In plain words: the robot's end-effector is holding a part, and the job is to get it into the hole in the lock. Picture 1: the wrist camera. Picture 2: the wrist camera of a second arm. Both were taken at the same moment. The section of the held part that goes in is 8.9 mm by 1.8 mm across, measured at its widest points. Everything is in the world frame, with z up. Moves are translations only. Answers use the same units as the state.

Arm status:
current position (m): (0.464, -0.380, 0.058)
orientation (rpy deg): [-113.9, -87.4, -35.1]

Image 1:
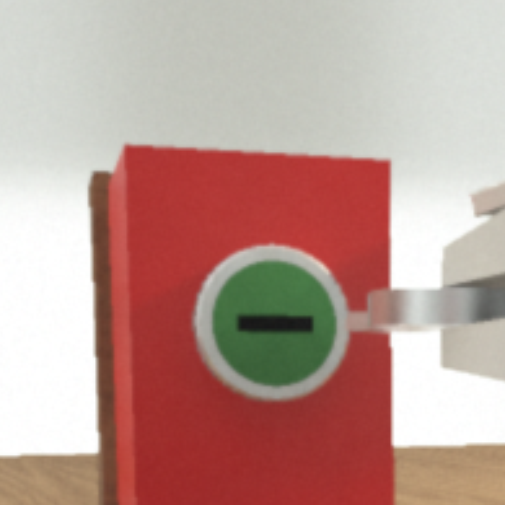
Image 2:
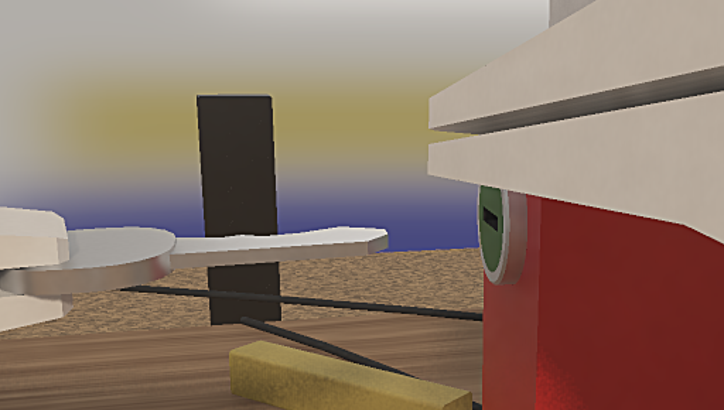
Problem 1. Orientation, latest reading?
[-113.9, -87.4, -35.1]
